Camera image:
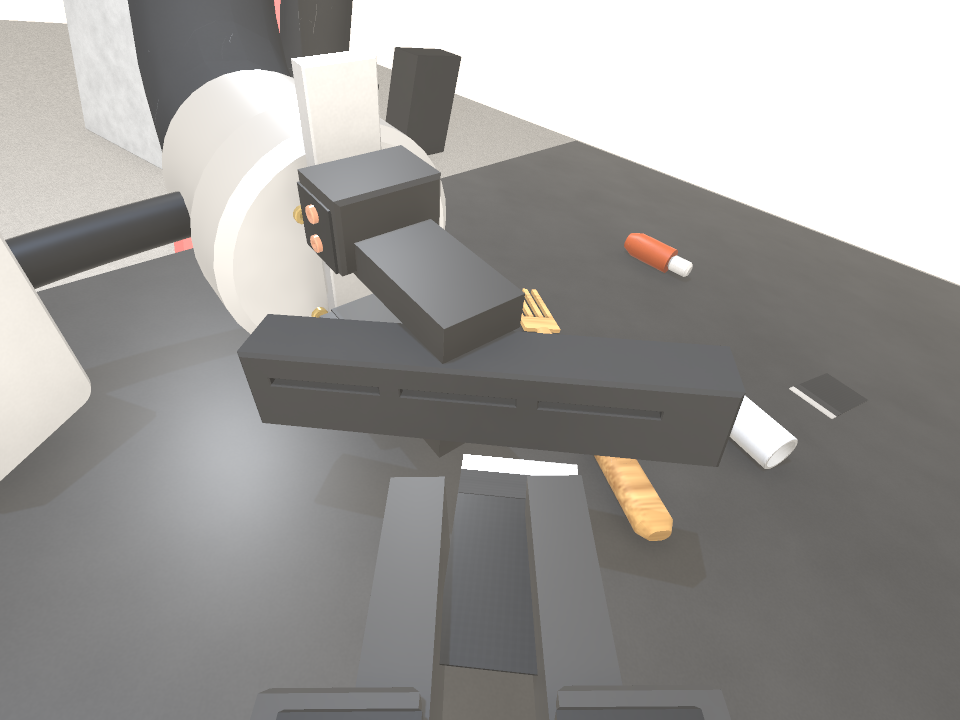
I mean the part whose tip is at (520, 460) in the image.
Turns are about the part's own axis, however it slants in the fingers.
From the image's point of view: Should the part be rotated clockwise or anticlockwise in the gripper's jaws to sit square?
Anticlockwise
